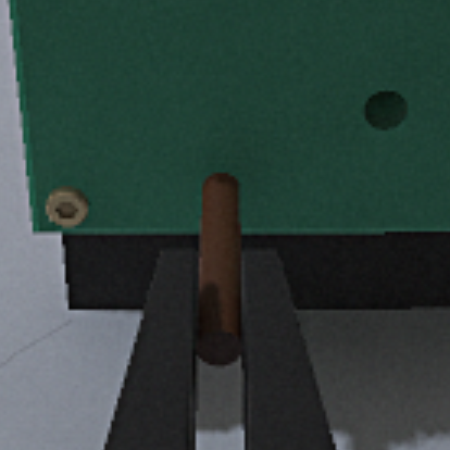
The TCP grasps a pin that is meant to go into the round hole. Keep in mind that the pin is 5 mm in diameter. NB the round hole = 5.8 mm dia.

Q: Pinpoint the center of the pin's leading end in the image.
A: (221, 188)

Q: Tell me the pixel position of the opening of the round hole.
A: (385, 110)

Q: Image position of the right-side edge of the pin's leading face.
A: (239, 185)

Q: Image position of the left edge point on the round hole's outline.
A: (363, 113)

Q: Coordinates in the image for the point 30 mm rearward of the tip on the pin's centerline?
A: (219, 331)

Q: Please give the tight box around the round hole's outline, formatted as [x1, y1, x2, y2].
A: [363, 90, 408, 129]

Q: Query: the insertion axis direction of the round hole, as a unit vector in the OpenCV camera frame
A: [0.00, -0.49, 0.87]

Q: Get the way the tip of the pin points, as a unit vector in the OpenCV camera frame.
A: [0.00, -0.51, 0.86]

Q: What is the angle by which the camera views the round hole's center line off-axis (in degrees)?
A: 28 degrees

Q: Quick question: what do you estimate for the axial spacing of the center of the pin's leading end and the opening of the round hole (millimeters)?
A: 1.3 mm

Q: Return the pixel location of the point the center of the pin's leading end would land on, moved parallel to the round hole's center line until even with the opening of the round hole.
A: (221, 183)

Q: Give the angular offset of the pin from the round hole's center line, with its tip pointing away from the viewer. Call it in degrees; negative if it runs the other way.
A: -1

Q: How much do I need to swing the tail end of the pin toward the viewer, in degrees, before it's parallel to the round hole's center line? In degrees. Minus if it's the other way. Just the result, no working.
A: 1

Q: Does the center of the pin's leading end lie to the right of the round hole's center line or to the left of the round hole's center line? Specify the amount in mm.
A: left, 23.0 mm

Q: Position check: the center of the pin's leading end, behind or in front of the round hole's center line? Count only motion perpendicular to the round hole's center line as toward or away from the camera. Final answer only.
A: behind

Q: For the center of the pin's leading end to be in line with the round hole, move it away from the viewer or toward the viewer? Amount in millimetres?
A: toward, 7.7 mm

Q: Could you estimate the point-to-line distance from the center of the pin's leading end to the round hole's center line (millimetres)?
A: 24.3 mm
